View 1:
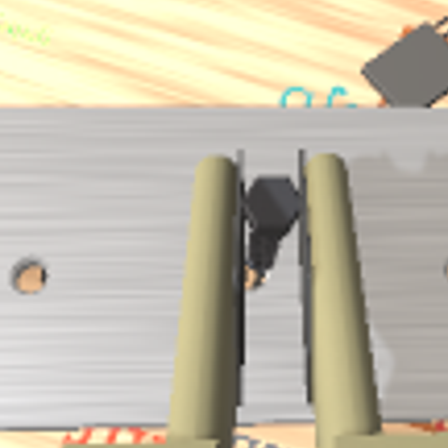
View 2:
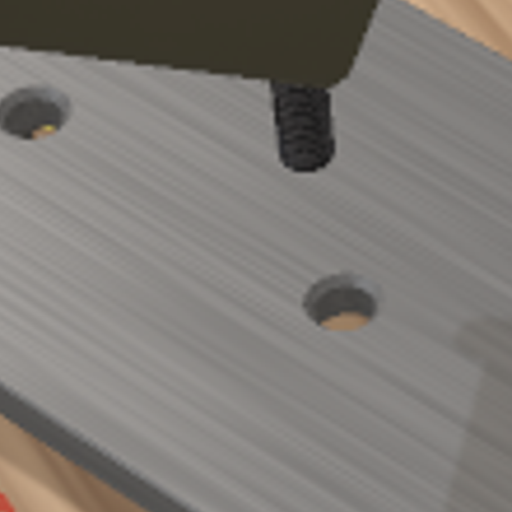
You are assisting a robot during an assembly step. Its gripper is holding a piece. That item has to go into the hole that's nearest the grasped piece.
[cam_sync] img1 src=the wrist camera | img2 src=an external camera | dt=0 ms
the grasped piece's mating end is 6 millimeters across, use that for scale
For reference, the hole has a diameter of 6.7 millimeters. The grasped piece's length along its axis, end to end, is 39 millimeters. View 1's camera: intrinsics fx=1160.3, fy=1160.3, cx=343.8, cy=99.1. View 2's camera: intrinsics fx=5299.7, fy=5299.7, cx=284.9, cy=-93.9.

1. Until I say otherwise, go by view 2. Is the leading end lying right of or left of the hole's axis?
left
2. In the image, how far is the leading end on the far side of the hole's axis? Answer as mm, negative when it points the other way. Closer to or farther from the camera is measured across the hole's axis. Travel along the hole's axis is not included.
-5
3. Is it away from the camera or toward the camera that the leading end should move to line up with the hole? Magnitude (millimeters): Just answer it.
away, 5 mm
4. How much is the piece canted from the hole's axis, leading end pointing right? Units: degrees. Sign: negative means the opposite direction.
1
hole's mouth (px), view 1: [250, 272]
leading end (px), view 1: [260, 259]
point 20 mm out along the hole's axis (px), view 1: [251, 244]
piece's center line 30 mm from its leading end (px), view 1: [269, 216]
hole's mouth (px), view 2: [344, 301]
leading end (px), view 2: [307, 153]
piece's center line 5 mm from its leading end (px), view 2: [303, 120]
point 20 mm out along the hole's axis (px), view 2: [331, 164]
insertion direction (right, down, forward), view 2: [0.07, 0.76, 0.65]
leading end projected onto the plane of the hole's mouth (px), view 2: [324, 334]
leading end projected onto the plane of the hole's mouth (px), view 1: [258, 294]
